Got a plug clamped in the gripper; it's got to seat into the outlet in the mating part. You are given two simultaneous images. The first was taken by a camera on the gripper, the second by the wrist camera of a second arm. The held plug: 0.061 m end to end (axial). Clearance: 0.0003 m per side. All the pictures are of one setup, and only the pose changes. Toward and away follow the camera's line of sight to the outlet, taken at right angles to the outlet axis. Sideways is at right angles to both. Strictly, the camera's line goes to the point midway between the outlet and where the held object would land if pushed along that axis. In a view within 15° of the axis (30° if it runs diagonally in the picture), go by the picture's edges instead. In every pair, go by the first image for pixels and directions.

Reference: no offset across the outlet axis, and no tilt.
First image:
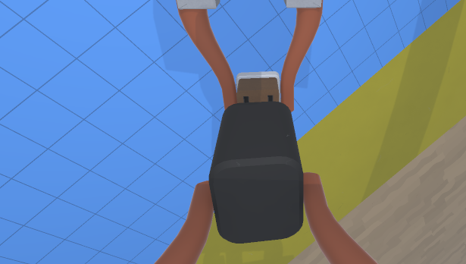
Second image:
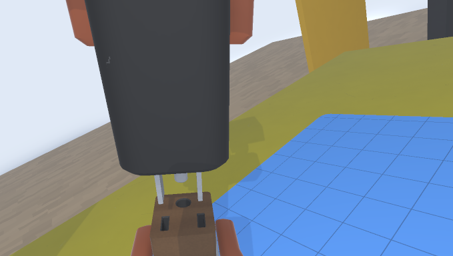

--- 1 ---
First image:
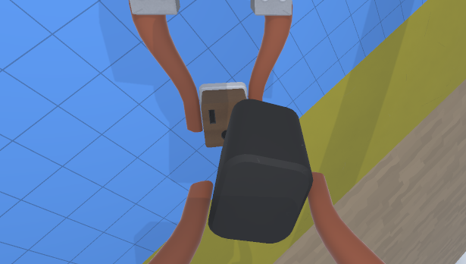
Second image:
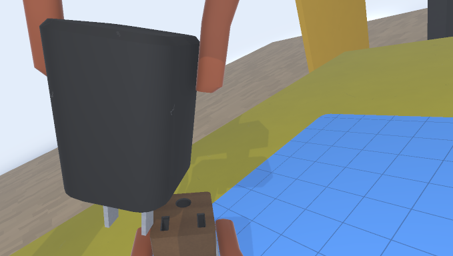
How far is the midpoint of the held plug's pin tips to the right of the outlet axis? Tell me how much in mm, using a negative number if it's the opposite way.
16.6
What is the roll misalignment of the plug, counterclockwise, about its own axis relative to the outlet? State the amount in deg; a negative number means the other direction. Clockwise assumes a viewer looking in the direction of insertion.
-16
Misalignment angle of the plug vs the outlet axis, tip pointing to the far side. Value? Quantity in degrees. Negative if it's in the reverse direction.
0

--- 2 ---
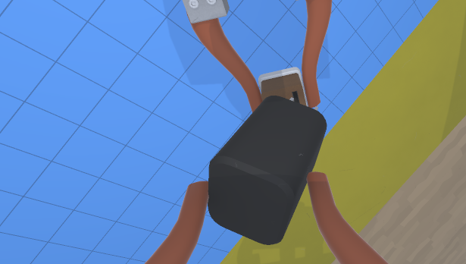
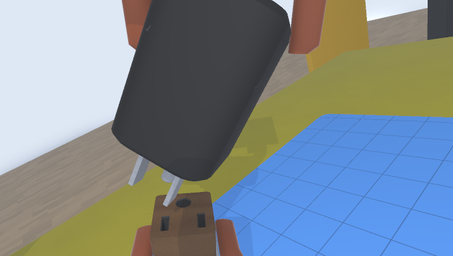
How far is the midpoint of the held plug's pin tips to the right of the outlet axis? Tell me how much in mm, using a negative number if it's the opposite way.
7.1
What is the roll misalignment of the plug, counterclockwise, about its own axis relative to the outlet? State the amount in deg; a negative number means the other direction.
-24
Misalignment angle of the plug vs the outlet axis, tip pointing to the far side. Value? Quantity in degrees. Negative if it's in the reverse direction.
-1
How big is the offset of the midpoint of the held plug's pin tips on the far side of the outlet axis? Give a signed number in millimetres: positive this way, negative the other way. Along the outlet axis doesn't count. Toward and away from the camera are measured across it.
-1.4

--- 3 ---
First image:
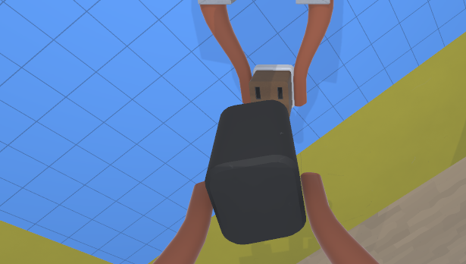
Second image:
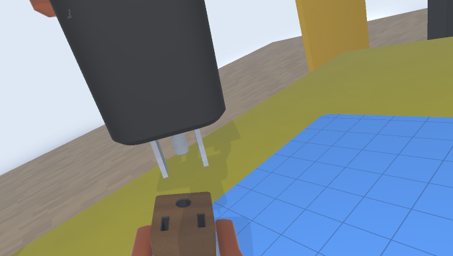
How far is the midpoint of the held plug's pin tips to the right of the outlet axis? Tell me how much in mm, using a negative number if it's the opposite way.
-1.8
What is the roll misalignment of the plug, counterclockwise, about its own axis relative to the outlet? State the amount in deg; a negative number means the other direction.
5
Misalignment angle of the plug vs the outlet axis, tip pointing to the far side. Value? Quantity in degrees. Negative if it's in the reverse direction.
5

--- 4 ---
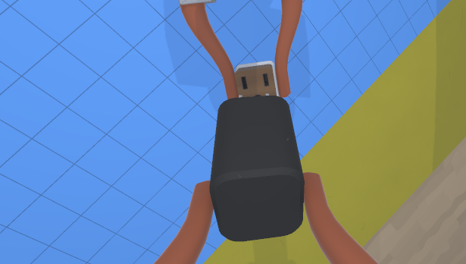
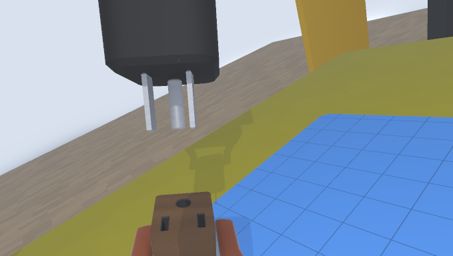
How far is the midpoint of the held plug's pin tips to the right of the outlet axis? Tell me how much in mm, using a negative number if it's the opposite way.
0.5
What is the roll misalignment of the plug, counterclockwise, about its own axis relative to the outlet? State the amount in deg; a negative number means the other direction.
-6
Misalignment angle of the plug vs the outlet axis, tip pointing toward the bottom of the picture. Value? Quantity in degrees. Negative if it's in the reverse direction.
-21
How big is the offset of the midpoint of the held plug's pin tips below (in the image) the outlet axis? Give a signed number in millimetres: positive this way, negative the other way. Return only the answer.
2.9

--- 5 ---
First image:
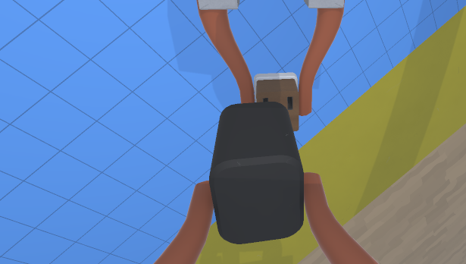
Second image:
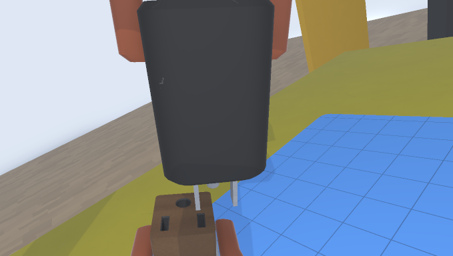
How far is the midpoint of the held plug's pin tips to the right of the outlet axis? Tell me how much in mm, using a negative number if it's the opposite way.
-11.8
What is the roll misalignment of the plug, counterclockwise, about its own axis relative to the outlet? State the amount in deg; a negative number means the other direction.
0
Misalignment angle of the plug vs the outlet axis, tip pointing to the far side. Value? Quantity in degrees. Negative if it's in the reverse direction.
1
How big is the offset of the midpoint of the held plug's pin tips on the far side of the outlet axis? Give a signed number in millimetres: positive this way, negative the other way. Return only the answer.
0.9
